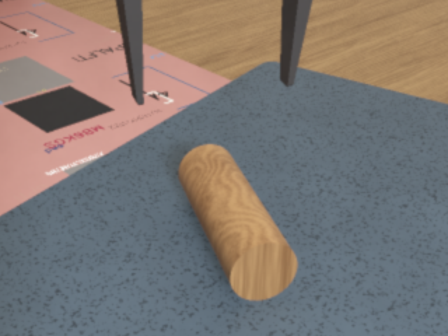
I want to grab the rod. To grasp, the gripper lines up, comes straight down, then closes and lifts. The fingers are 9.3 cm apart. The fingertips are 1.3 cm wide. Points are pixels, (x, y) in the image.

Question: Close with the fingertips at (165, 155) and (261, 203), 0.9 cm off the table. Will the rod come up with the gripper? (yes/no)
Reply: no
